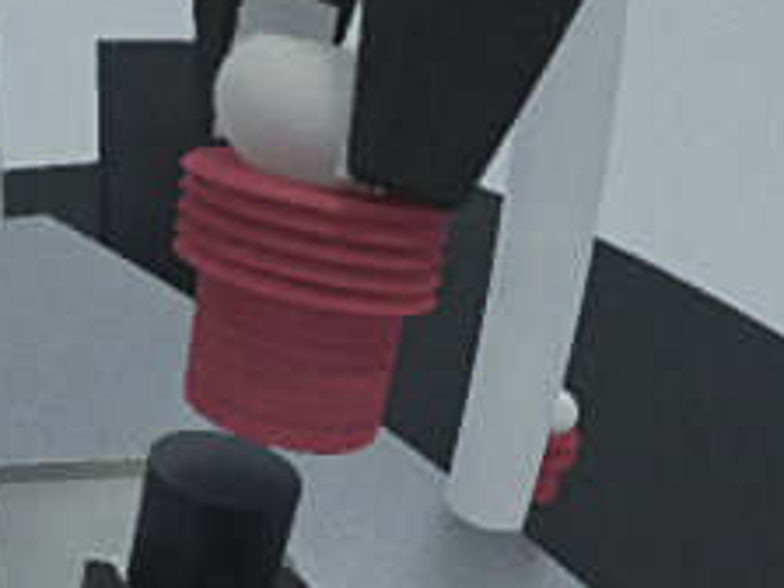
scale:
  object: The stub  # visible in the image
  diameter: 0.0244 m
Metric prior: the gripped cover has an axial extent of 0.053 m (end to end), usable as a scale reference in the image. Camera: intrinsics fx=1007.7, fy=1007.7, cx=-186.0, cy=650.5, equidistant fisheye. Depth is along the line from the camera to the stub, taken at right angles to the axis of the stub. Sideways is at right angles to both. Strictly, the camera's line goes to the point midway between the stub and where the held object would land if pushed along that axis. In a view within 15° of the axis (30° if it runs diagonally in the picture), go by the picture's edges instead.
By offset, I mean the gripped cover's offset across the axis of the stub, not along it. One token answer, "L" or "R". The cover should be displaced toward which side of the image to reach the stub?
L
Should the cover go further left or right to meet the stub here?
left
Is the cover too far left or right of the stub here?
right
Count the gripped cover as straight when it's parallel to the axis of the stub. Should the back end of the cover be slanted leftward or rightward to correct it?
It should be slanted rightward.
